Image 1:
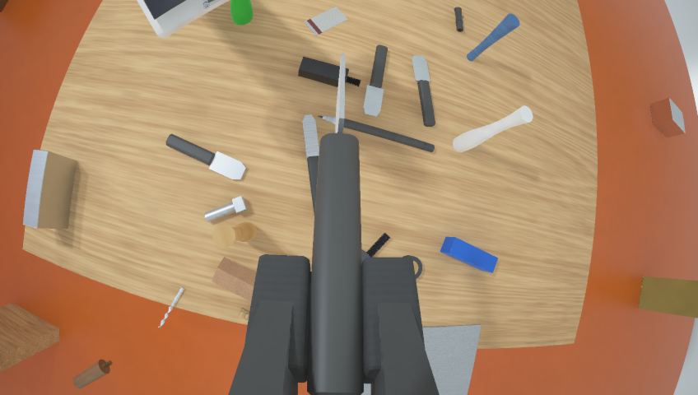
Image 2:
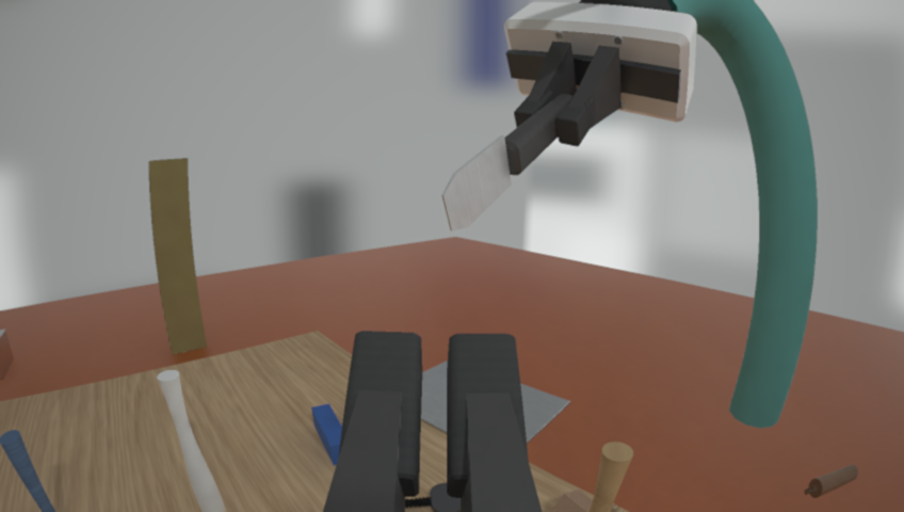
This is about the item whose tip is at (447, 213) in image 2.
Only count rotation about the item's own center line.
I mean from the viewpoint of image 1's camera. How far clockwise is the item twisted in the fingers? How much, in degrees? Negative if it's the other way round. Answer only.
+3.1
